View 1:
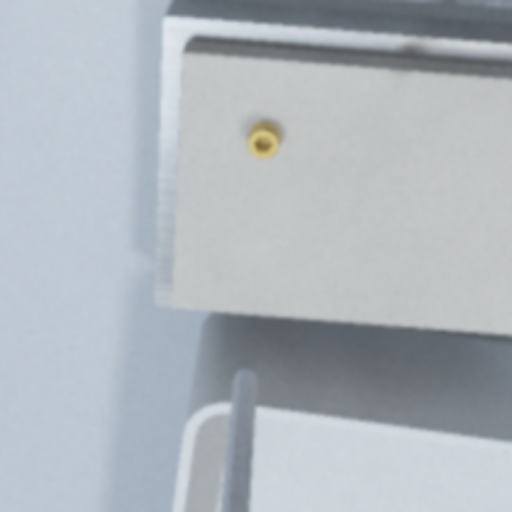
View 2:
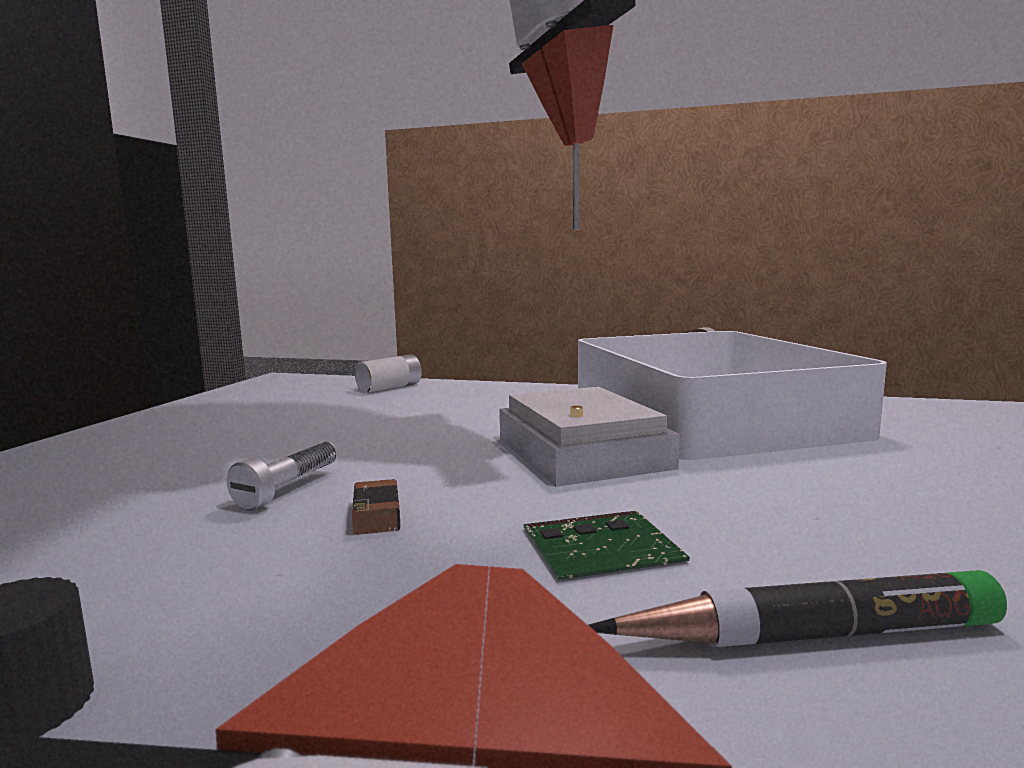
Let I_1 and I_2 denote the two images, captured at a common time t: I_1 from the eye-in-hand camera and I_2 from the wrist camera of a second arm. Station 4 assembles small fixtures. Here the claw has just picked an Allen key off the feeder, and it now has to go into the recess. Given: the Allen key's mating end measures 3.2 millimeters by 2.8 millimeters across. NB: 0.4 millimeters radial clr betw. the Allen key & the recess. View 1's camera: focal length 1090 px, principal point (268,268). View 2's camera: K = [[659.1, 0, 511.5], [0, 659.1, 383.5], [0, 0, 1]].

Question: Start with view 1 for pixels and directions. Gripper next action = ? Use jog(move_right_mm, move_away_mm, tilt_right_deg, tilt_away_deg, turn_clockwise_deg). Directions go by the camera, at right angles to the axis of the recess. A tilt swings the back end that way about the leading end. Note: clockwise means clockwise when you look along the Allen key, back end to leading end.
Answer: jog(-0.2, 0.1, 0, 0, 0)
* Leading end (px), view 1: (245,377)
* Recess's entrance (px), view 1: (263,144)
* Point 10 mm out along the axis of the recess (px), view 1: (261,162)
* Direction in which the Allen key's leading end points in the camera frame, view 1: [0.02, -0.45, 0.89]
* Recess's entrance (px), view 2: (576,406)
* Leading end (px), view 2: (576,230)
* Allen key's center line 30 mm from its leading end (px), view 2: (576,166)
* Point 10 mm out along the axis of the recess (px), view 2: (576,387)
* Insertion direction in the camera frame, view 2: [0.02, 0.98, 0.20]
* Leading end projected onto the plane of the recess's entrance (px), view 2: (576,406)
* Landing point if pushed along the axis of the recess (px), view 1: (264,144)
